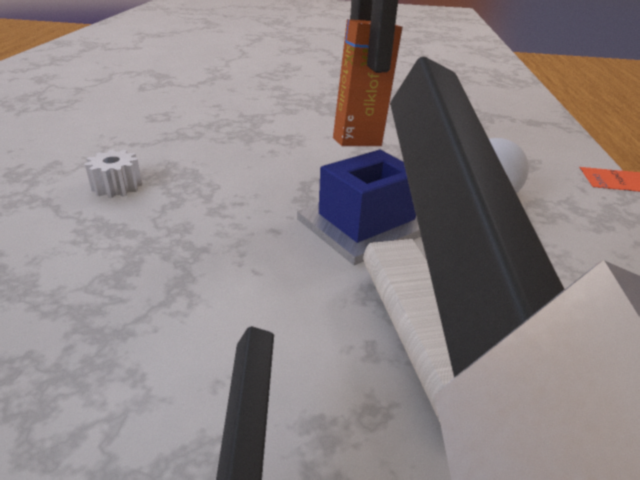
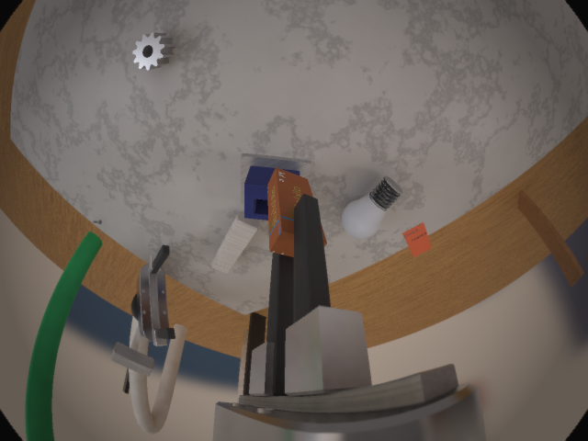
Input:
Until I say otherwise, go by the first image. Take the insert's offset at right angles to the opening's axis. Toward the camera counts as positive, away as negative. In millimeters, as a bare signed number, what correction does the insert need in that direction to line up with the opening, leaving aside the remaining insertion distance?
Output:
32.5
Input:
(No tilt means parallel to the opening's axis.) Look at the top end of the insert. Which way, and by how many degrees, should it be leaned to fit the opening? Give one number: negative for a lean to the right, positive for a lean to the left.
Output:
+3.0°
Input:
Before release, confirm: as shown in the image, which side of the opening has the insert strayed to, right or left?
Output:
Left
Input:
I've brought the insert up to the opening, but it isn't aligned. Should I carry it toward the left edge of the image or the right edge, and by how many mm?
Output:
The right edge, 13.3 mm
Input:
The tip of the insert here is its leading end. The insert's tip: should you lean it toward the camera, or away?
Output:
away
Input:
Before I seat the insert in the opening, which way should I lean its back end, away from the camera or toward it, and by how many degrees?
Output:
Toward the camera, by 5.5 degrees.
